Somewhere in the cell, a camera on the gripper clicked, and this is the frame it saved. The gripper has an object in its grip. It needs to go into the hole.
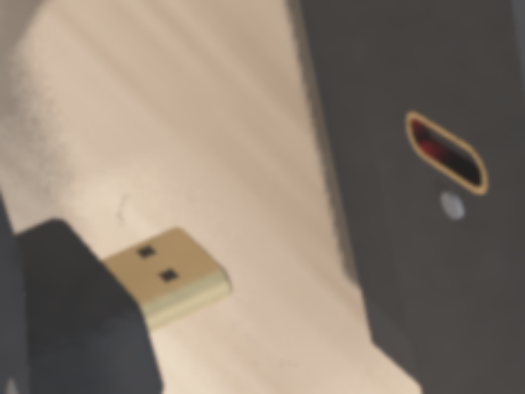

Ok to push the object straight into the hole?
Yes. It's lined up and straight, so push it straight in.

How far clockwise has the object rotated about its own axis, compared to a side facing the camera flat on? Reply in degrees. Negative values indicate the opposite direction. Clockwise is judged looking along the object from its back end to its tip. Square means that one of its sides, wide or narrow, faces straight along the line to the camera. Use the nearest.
34

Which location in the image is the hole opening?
(445, 152)

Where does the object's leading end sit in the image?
(205, 259)

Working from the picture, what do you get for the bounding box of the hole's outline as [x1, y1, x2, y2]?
[410, 118, 483, 187]

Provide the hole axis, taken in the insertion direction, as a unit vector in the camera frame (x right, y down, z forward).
[0.91, -0.38, 0.16]

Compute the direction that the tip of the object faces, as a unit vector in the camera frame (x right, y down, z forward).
[0.91, -0.38, 0.16]

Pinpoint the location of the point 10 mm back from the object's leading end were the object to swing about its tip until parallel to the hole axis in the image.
(71, 319)

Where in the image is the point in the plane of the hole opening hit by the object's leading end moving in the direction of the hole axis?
(445, 151)

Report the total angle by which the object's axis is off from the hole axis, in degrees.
0
